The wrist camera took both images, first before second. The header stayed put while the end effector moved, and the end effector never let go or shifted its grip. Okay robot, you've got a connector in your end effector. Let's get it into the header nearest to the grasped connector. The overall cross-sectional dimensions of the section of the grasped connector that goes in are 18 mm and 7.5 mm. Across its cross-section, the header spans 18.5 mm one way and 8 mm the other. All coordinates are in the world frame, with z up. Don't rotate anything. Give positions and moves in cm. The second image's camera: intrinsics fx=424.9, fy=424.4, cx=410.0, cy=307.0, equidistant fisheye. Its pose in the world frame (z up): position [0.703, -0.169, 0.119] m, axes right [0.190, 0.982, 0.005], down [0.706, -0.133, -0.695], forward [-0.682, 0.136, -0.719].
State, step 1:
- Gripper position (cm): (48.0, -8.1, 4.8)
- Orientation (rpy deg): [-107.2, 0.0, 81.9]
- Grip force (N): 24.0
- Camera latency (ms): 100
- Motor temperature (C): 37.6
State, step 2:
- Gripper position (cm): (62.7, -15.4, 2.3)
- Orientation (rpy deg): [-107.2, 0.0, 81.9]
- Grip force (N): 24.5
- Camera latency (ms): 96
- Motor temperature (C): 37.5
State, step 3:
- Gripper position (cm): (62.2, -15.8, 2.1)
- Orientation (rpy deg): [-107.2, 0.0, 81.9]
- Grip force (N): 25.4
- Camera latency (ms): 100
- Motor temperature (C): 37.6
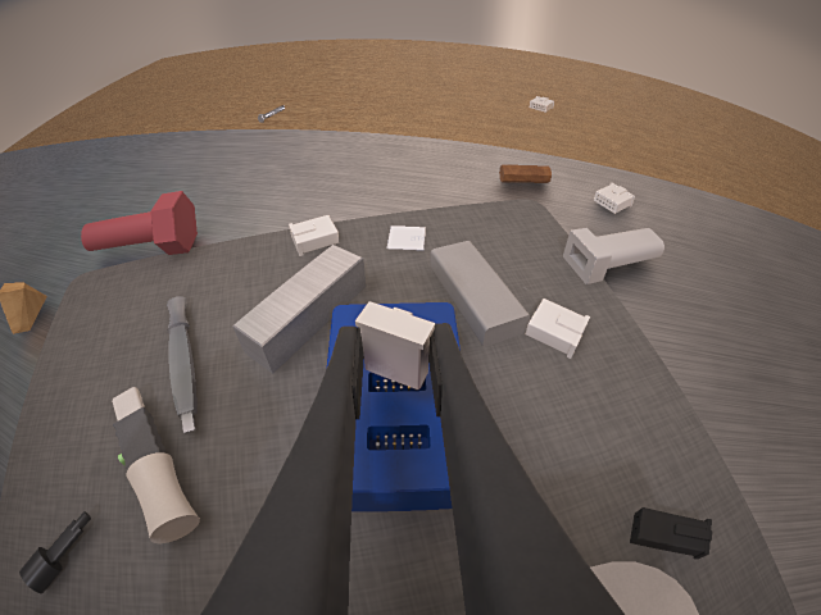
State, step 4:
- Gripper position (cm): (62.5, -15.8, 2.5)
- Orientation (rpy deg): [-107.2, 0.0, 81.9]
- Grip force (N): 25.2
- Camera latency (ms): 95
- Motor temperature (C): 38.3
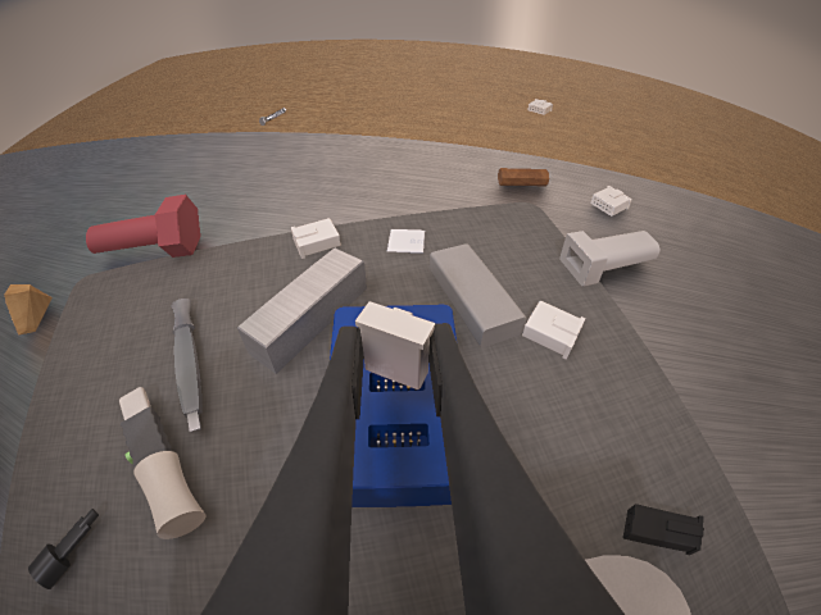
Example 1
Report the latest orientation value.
[-107.2, 0.0, 81.9]
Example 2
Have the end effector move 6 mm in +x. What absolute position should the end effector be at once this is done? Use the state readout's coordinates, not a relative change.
(63.1, -15.8, 2.5)
